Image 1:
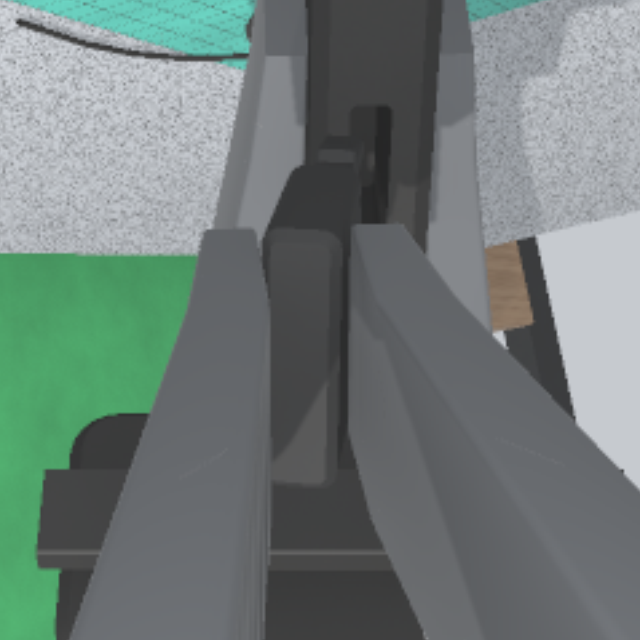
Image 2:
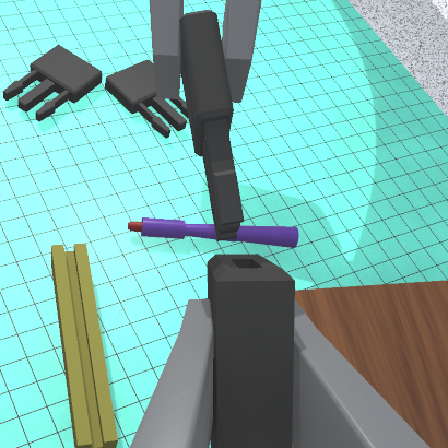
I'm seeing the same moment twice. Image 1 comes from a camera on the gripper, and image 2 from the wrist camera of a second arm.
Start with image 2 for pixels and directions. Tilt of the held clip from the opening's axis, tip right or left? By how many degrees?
right, 10°
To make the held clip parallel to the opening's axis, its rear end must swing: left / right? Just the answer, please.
right
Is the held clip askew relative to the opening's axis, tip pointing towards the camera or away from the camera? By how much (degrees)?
towards, 12°
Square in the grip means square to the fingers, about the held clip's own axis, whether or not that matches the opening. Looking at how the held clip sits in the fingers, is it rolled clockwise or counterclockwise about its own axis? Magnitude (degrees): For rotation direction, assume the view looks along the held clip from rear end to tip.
clockwise, 1°
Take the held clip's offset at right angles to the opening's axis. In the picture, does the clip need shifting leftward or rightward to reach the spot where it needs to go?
It needs shifting rightward.
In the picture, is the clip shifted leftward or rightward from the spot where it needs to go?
It's shifted leftward.
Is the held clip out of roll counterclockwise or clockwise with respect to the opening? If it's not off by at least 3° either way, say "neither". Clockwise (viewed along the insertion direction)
neither
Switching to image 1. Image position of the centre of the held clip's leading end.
[342, 219]
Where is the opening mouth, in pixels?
[367, 190]
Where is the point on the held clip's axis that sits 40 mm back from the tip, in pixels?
[299, 361]
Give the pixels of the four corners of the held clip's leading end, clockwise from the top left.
[324, 135], [364, 136], [359, 300], [321, 298]
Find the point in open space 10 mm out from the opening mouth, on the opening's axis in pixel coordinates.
[373, 235]
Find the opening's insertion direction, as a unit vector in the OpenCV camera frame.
[0.03, -0.55, 0.83]
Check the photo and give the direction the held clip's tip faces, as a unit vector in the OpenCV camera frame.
[0.20, -0.35, 0.91]
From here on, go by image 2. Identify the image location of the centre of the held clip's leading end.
[229, 231]
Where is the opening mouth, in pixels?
[245, 263]
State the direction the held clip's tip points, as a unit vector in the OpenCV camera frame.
[0.17, 0.98, -0.04]
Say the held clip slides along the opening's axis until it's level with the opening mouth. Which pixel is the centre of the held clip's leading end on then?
[229, 263]
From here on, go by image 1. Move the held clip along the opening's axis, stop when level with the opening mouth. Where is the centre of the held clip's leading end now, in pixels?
[339, 190]
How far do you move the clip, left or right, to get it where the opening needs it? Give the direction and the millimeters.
3.4 mm right
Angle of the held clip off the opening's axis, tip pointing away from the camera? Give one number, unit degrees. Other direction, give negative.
14
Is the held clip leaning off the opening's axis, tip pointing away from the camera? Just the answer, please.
yes
